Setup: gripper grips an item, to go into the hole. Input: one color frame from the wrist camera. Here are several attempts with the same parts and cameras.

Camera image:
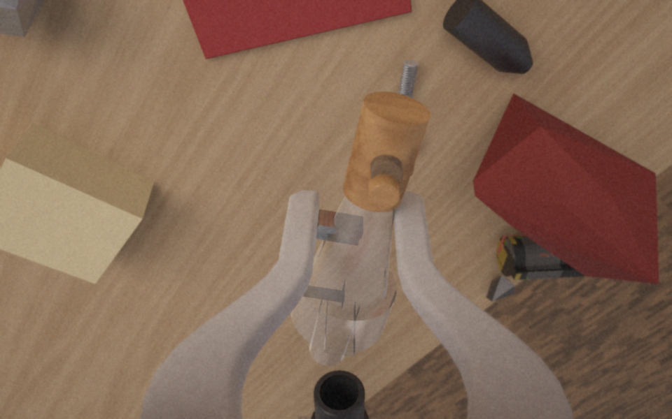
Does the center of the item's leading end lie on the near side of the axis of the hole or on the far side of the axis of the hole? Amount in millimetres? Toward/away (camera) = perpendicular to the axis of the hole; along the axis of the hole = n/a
far side, 2.8 mm
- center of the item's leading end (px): (326, 350)
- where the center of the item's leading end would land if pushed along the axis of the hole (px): (328, 381)

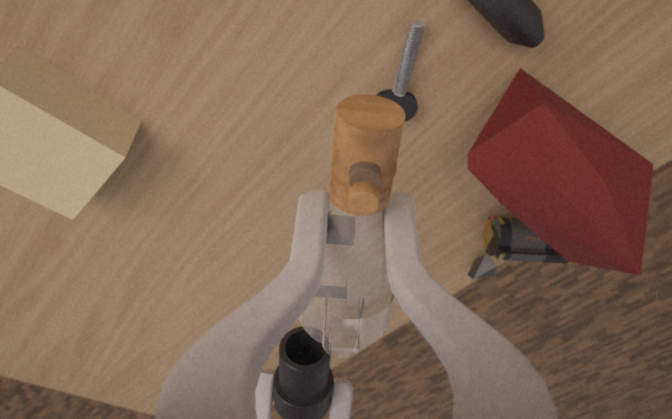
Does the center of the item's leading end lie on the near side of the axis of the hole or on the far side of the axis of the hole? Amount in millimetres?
far side, 0.8 mm
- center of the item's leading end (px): (339, 343)
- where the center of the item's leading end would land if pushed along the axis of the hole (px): (338, 347)

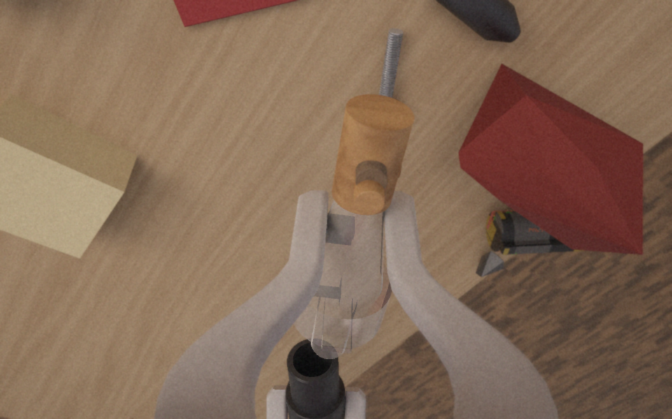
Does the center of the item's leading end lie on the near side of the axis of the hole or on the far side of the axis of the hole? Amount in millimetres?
far side, 0.5 mm
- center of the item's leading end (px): (328, 344)
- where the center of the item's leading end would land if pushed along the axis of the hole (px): (328, 355)

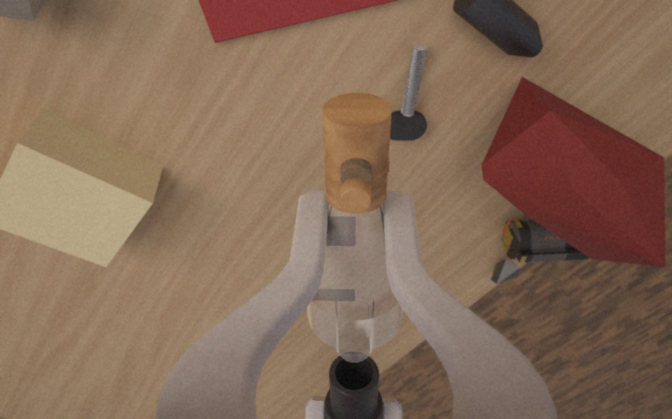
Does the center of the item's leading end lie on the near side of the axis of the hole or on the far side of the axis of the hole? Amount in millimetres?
0.0 mm
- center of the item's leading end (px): (354, 347)
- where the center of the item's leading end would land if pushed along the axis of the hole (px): (354, 372)

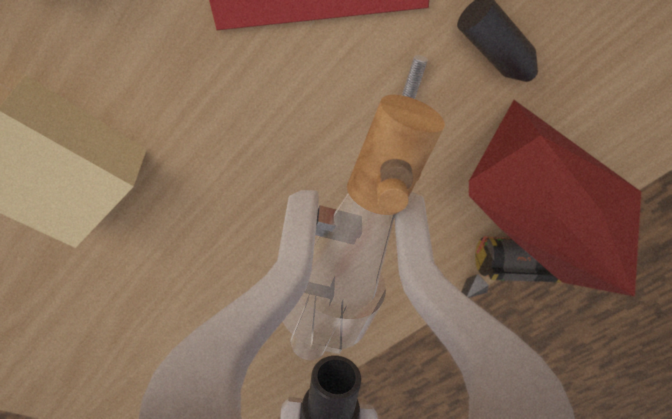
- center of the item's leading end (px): (307, 344)
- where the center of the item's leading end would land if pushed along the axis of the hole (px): (304, 373)

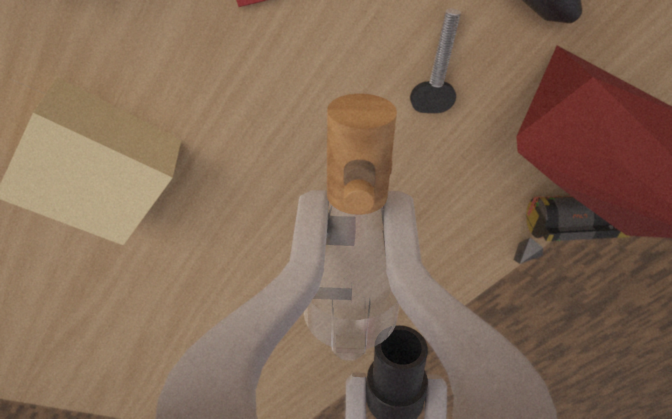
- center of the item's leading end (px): (348, 345)
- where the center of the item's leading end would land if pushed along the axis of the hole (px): (348, 346)
